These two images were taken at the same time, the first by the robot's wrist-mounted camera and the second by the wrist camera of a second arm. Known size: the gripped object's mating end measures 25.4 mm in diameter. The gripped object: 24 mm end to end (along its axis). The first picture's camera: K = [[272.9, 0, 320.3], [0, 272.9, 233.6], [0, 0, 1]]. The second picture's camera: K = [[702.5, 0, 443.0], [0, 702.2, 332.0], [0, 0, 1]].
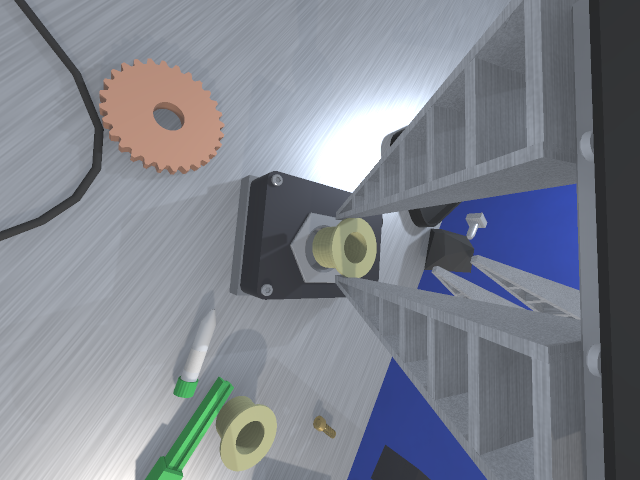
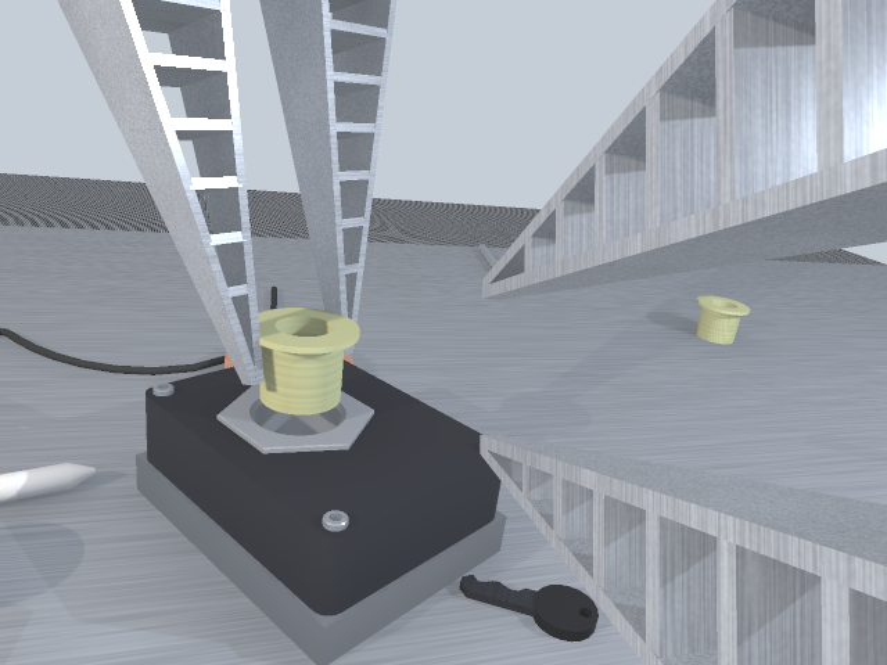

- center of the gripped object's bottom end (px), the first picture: [328, 247]
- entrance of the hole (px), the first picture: [324, 248]
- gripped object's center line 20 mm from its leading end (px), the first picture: [350, 247]
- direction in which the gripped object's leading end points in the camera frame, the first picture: [-0.60, 0.03, 0.80]
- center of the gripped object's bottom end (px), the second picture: [300, 396]
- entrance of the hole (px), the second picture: [298, 411]
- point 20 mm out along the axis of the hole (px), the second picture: [301, 354]
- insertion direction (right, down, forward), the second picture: [-0.12, 0.93, 0.35]
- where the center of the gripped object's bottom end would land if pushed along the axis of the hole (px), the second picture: [299, 409]
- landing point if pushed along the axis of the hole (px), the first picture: [323, 247]
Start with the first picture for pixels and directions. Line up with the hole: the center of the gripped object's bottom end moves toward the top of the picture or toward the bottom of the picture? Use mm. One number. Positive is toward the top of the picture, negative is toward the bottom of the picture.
-1
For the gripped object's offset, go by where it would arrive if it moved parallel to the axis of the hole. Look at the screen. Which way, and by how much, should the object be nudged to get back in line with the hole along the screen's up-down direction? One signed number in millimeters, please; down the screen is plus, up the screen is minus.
+1 mm
